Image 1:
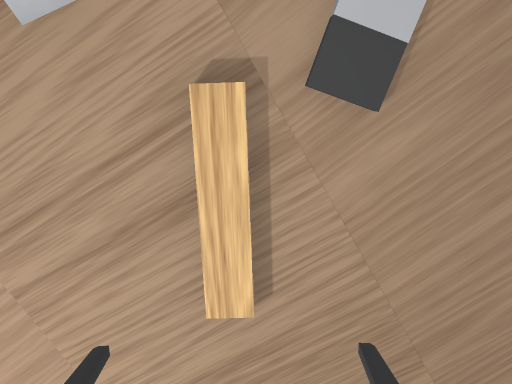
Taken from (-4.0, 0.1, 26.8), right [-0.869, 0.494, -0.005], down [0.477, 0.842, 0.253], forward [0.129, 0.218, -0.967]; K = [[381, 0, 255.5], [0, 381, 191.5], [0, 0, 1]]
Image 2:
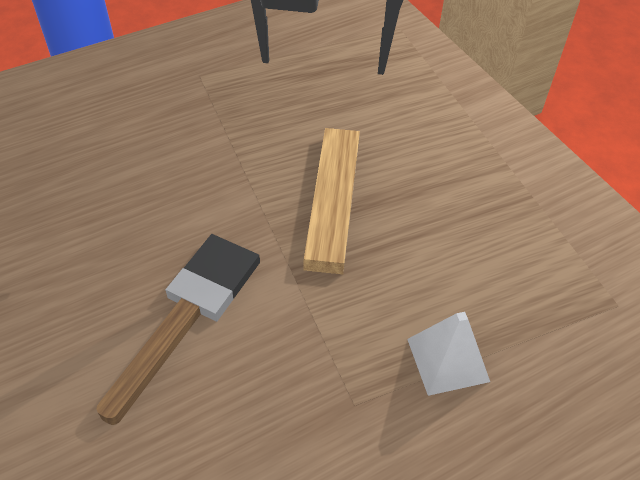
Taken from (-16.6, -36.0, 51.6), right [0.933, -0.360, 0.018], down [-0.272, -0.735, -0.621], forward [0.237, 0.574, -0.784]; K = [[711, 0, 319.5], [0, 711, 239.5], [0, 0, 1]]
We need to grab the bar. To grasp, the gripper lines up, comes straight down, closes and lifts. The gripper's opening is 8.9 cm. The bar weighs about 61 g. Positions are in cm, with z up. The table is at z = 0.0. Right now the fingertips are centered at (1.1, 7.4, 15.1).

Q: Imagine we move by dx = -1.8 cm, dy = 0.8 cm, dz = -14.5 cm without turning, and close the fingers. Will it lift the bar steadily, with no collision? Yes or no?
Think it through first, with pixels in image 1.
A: Open fingertips: (210, 216) and (333, 215)
Their height above the table: 0.5 cm
Way in: a finger hits the bar at (207, 224).
Answer: No

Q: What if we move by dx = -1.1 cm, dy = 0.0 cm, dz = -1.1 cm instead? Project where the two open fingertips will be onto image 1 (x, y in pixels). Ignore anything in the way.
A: (144, 319) and (377, 316)

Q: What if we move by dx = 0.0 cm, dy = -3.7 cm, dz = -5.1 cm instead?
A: (105, 219) and (296, 217)
